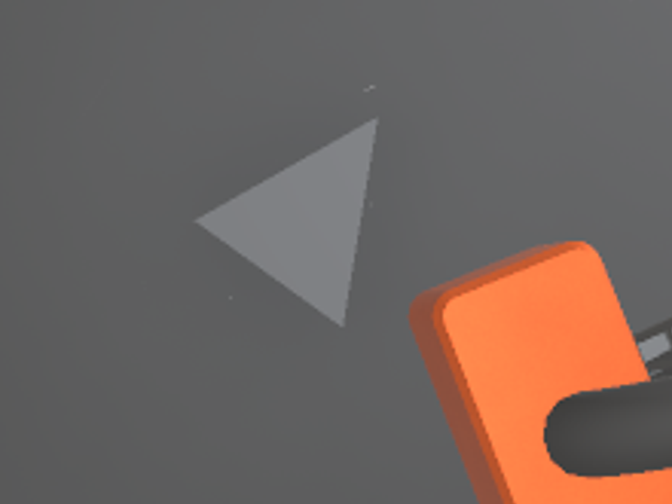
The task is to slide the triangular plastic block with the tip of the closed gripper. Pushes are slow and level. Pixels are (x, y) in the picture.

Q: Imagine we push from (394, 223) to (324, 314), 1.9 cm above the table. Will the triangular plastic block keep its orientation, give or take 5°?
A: No.
